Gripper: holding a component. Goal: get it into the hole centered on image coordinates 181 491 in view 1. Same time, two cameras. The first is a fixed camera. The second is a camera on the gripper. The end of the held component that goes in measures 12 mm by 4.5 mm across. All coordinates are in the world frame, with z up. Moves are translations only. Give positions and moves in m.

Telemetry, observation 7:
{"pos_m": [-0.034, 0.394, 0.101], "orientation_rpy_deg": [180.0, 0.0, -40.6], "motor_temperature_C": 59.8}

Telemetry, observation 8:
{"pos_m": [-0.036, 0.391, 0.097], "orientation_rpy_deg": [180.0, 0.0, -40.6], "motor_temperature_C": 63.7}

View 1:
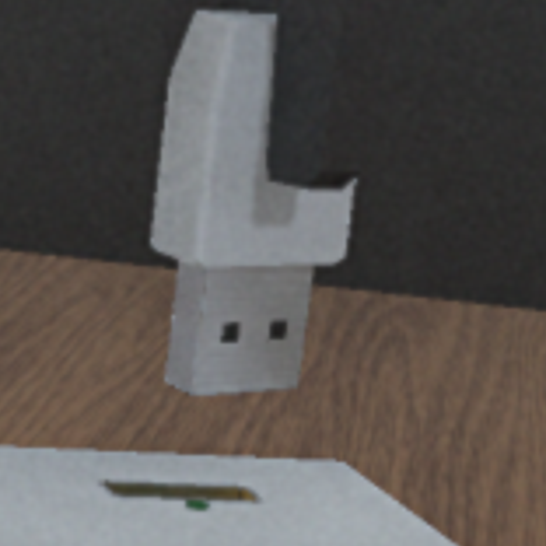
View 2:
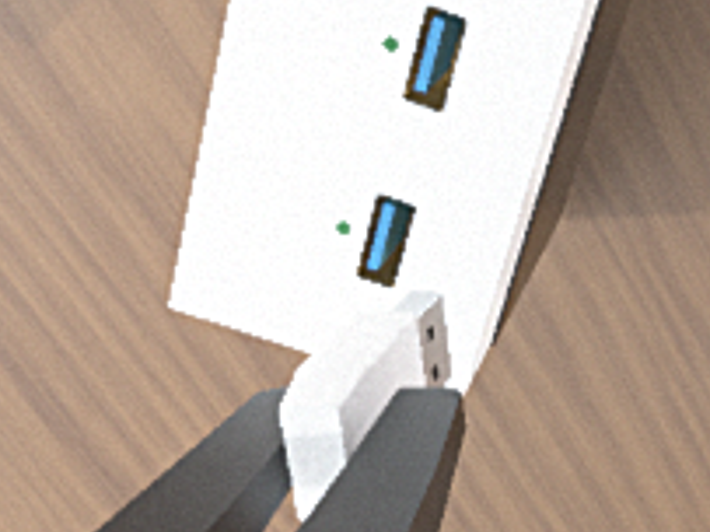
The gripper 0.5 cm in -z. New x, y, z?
[-0.036, 0.391, 0.092]

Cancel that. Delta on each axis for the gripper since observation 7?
[-0.002, -0.003, -0.004]
